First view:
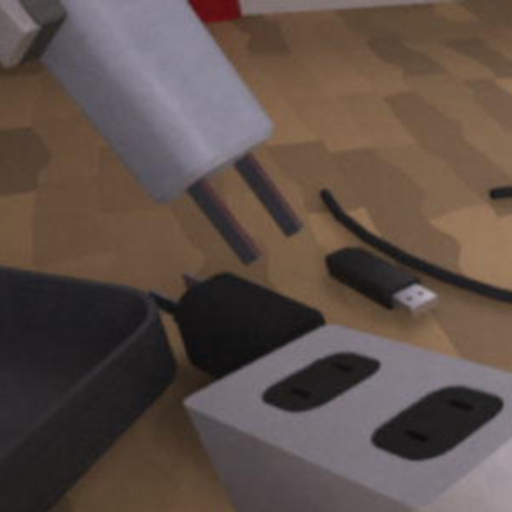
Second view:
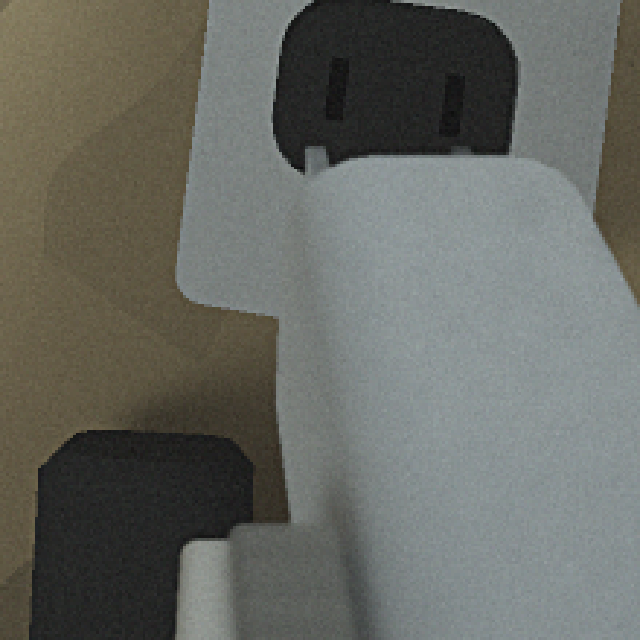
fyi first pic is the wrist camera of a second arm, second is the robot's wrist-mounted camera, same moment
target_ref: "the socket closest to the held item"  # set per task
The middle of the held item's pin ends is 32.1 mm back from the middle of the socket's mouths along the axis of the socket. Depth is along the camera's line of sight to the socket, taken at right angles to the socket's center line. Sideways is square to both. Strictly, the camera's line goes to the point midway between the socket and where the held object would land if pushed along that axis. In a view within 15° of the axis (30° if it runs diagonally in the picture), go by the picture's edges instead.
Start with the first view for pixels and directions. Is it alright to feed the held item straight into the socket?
Not yet. Swing the held item's rear end 18° right and 13° toward the camera, pivoting on its tip. Twist it 6° clockwise, as seen from its rear end. Move the held item 3.3 mm toward the camera. Then guide it straight in.
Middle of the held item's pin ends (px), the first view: [275, 247]
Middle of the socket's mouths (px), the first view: [321, 379]
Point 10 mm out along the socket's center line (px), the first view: [308, 342]
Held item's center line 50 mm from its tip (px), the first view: [108, 24]
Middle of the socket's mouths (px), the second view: [394, 97]
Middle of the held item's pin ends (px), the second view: [385, 176]
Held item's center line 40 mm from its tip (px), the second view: [489, 524]
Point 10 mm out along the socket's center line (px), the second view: [398, 111]
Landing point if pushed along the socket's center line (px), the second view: [374, 119]
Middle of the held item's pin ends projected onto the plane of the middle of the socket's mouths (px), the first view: [321, 373]
